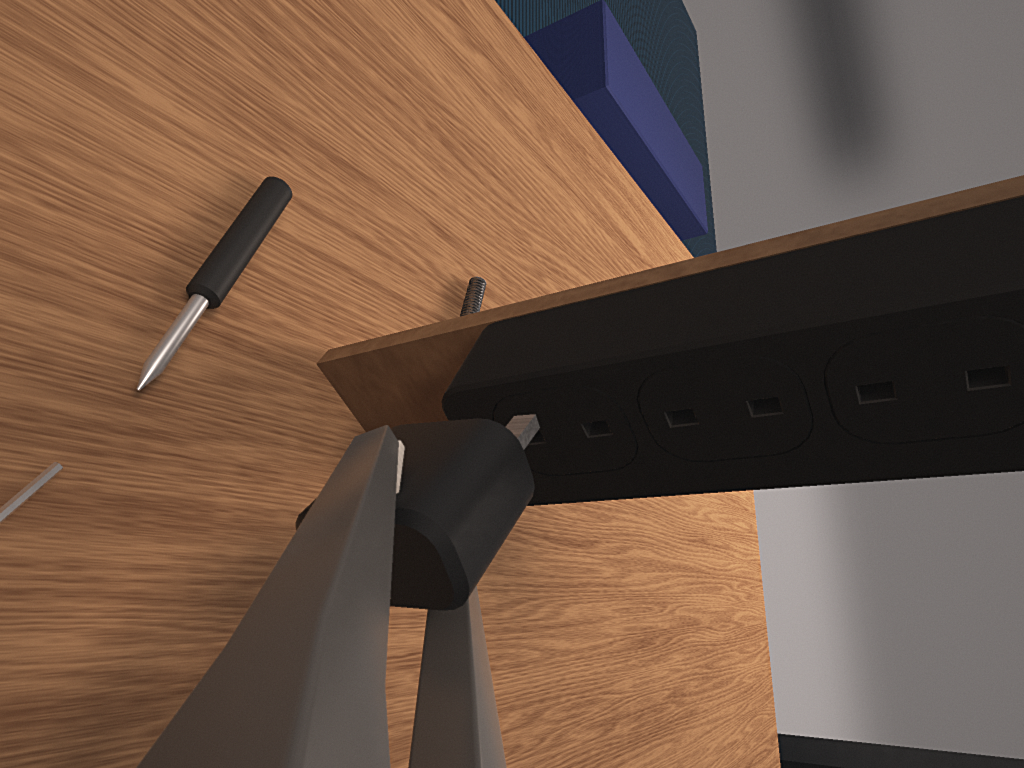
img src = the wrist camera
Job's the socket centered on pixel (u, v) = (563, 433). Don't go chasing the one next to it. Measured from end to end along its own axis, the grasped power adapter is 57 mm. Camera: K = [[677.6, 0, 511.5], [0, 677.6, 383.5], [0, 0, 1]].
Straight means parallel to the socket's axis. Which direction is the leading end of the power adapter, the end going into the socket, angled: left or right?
right

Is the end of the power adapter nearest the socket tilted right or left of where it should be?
right

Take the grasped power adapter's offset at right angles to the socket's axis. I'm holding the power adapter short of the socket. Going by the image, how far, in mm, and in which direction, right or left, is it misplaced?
19.6 mm, left

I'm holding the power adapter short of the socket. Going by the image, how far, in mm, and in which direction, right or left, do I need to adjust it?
19.6 mm, right

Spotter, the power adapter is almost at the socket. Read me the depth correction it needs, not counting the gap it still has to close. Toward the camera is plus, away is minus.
-12.1 mm

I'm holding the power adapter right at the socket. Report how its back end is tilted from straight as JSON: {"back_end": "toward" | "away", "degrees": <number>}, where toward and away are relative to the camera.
{"back_end": "toward", "degrees": 9}

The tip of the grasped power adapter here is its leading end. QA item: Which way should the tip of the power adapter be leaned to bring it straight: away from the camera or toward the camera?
The tip should be leaned 9° toward the camera.

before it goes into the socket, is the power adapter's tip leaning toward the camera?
no

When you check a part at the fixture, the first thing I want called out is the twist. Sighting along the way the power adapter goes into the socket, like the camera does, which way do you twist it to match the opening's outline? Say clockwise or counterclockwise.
counterclockwise

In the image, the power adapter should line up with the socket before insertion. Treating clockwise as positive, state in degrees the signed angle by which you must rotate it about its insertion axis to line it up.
-4°

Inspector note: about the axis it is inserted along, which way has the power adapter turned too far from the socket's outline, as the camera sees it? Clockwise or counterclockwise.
clockwise
